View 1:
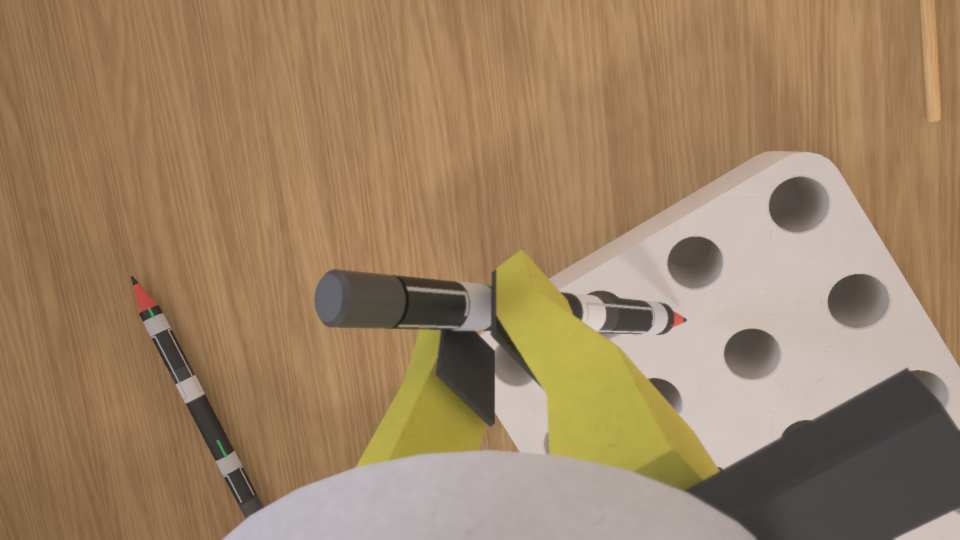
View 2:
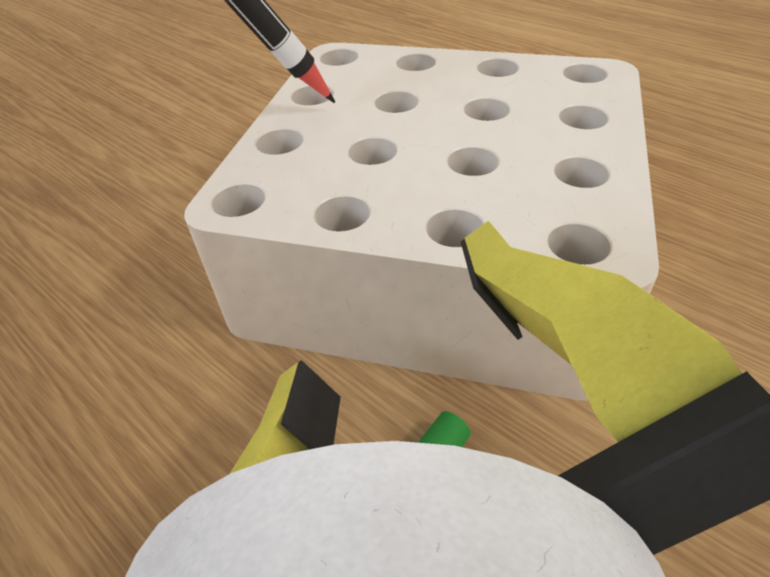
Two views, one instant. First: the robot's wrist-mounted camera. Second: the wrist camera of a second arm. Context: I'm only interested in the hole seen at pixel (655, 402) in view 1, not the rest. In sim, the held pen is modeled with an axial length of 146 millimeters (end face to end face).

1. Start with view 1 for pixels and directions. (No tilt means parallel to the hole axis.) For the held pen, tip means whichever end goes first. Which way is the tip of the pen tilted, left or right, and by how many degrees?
Right, 26 degrees
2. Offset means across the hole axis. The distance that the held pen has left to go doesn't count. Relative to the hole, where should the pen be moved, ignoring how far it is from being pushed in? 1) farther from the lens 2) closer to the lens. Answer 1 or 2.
1
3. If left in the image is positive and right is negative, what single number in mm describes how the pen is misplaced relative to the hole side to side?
-13.4 mm
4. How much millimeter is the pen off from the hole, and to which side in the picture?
13.4 mm to the right
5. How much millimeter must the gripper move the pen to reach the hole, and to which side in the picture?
13.4 mm to the left
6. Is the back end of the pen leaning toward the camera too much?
Yes
